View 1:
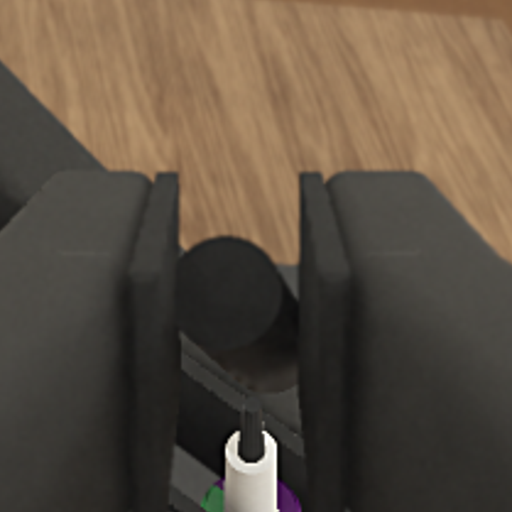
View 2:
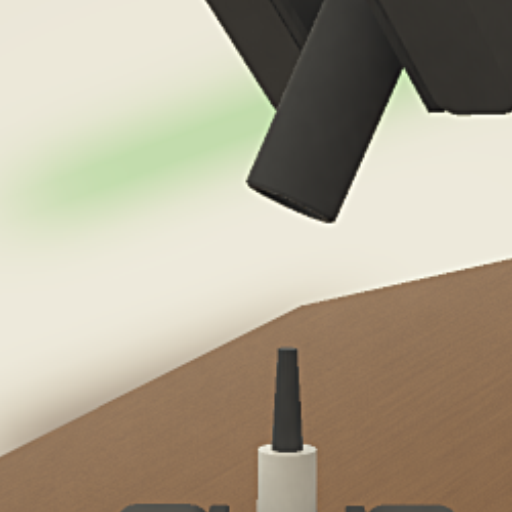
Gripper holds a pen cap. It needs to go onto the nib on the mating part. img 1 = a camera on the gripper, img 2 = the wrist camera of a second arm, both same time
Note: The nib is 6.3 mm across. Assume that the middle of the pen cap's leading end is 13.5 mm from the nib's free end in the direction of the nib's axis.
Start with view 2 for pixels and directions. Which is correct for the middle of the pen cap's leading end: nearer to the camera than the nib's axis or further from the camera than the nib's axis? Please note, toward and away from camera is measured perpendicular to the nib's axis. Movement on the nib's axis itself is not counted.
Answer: Further
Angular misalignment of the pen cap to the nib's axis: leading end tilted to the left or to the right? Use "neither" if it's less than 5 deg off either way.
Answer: Left
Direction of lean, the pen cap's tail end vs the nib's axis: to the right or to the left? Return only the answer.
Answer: Right
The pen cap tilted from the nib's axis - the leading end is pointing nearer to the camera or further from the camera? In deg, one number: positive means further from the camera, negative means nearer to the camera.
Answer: -8
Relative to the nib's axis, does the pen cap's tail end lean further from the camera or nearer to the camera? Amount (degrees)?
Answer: 8 deg further
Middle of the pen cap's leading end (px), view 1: x=269, y=346
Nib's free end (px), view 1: x=252, y=404
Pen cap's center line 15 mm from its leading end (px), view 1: x=248, y=321
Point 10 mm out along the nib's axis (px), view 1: x=252, y=353
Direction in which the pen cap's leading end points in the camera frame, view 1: [0.15, 0.24, 0.96]
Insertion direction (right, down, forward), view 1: [0.01, 0.61, 0.79]
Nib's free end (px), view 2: x=287, y=348
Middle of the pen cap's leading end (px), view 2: x=289, y=204
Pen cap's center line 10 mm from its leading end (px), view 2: x=332, y=105
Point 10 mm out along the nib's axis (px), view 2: x=287, y=243
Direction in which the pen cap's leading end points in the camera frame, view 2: [-0.41, 0.90, 0.12]
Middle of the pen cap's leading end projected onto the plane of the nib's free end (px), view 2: x=288, y=345
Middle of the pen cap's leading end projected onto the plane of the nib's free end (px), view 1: x=267, y=416
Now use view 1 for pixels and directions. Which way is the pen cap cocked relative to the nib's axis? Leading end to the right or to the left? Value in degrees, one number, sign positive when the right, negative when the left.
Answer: 8
